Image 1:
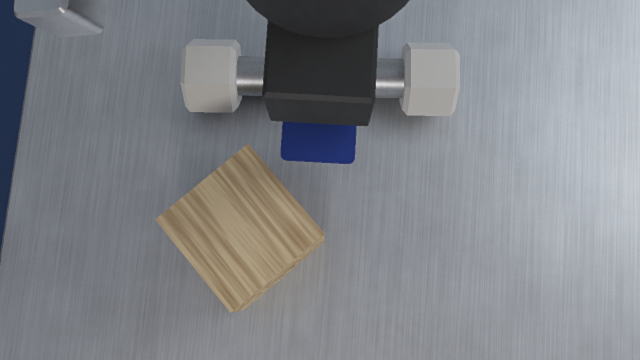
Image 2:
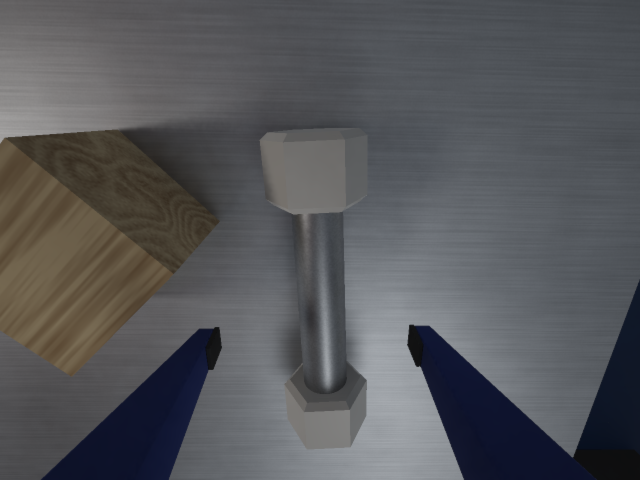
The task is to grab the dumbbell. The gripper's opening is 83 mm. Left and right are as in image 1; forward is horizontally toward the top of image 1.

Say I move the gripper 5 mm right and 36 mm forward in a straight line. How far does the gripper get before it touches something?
All the way
